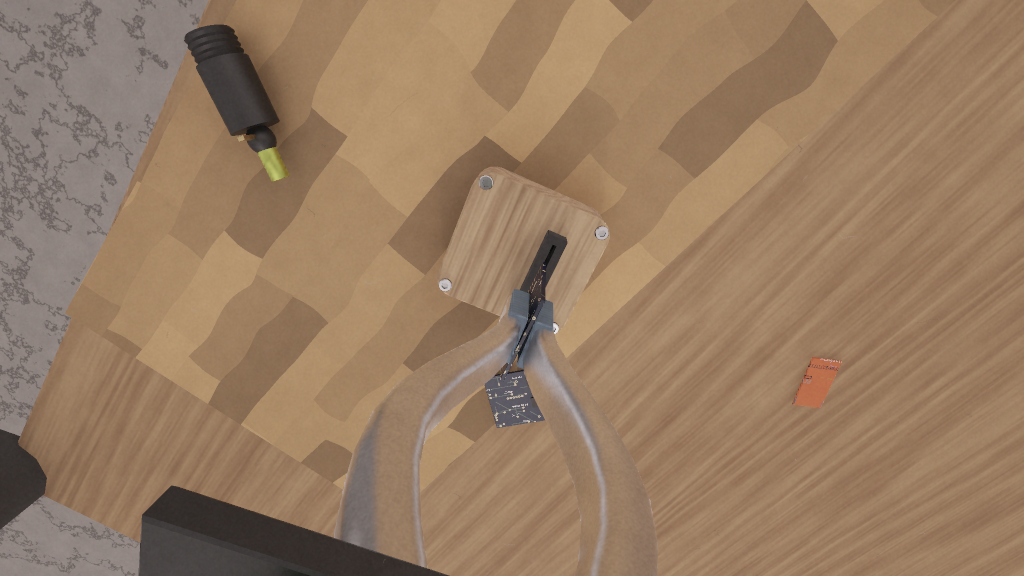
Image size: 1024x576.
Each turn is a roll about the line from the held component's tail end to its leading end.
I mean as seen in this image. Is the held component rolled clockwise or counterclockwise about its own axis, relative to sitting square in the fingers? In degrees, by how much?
clockwise, 4°
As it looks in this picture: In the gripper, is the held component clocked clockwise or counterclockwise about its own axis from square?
clockwise
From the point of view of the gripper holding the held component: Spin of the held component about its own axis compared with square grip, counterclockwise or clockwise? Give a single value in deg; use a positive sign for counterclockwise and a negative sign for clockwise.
-4
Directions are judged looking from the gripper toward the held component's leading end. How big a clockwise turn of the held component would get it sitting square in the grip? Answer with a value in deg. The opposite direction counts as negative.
-4
